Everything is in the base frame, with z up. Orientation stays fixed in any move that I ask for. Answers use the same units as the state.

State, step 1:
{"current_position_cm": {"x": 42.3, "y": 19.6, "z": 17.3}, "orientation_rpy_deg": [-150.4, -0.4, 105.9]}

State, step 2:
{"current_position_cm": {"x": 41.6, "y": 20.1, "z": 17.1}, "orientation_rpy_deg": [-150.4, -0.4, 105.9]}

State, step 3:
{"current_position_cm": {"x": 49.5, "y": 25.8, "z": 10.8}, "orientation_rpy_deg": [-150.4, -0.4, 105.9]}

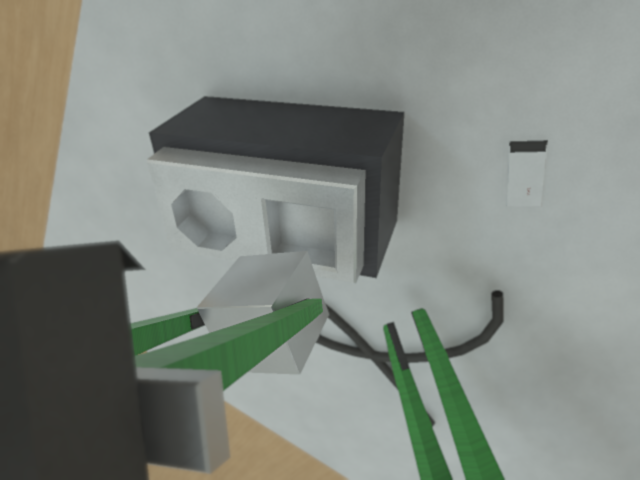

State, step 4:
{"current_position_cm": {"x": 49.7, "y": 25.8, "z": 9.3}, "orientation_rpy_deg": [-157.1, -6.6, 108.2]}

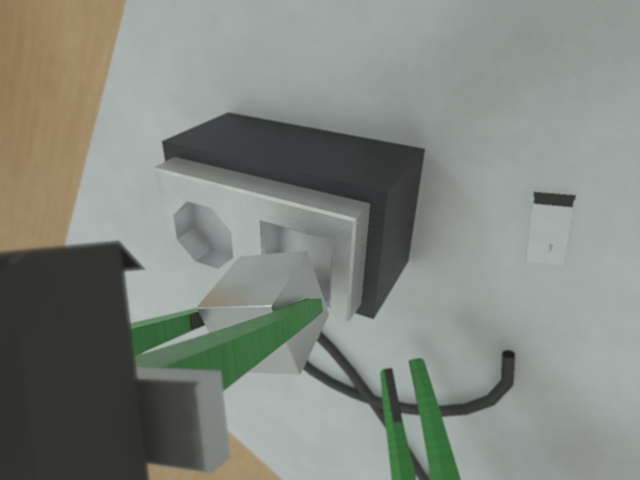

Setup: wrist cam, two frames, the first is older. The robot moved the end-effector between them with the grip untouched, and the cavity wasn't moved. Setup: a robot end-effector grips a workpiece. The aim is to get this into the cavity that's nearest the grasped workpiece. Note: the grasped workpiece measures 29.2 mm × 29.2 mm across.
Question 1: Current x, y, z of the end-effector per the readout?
{"x": 49.7, "y": 25.8, "z": 9.3}
